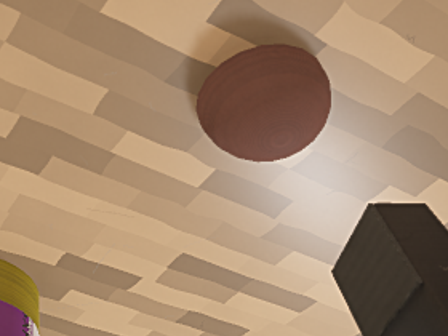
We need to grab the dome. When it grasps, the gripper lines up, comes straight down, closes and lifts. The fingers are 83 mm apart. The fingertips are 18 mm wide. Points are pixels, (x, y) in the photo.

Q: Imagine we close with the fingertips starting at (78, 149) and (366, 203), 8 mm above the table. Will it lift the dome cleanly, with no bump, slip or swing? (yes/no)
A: no
